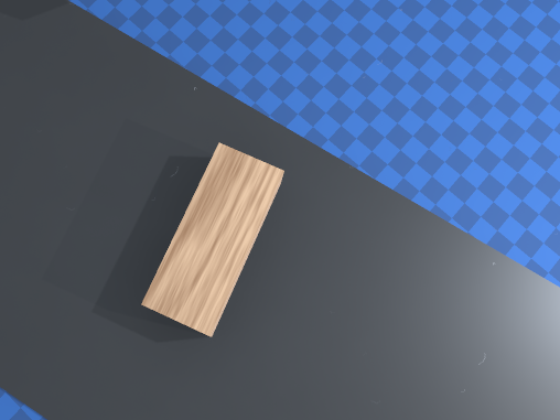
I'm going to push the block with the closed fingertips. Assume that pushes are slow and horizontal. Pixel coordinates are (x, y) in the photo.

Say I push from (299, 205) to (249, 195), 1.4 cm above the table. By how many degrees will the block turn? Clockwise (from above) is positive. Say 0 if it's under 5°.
-18
